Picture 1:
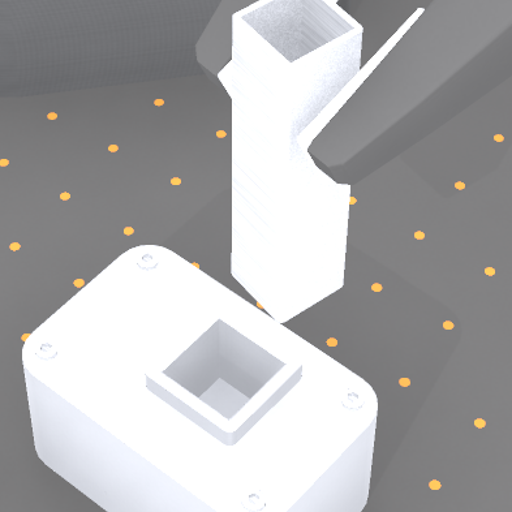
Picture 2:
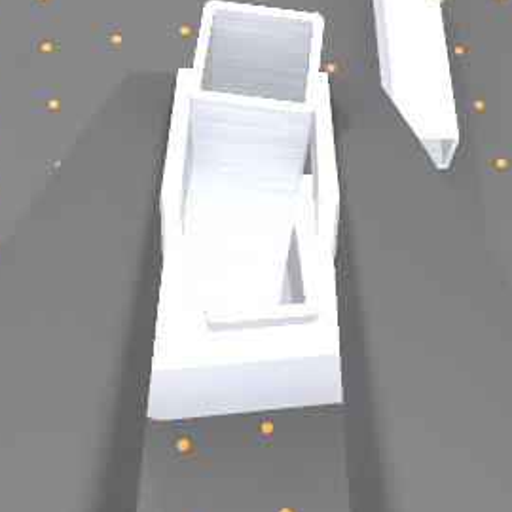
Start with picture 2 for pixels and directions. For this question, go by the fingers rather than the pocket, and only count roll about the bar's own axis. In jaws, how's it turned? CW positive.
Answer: +6°

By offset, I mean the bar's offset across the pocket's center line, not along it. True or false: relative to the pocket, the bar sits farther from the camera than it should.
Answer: False

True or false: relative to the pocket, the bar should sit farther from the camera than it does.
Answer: True

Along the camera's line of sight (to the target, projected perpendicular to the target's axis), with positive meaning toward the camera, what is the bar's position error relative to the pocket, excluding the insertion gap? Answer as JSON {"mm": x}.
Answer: {"mm": 11.7}

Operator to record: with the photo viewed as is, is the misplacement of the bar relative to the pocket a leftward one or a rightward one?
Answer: Leftward

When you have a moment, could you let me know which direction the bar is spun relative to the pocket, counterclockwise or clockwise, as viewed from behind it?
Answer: Clockwise

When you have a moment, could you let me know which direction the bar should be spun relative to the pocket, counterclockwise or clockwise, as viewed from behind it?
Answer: Counterclockwise

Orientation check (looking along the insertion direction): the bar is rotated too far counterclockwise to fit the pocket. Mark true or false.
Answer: False
